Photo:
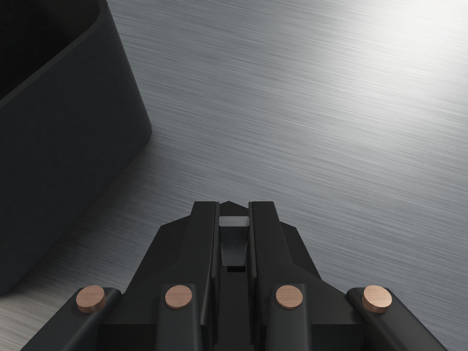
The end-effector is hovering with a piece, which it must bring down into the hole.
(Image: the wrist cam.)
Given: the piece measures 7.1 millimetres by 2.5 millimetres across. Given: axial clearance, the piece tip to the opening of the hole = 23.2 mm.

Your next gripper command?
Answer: Shift the piece 1.2 mm to the right and 2.5 mm toward the top of the picture. Then push it straight in.
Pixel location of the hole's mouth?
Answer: (236, 268)
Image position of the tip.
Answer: (233, 262)
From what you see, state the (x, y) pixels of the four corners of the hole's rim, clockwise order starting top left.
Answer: (227, 265), (245, 265), (245, 272), (227, 272)
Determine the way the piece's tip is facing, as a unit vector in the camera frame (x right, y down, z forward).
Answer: [-0.01, 0.45, 0.89]
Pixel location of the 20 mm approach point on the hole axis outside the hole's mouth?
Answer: (236, 257)
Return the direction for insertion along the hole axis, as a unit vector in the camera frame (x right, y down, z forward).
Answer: [0.00, 0.44, 0.90]
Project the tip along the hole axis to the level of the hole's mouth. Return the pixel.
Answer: (233, 275)
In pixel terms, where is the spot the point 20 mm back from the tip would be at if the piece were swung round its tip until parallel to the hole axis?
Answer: (233, 246)
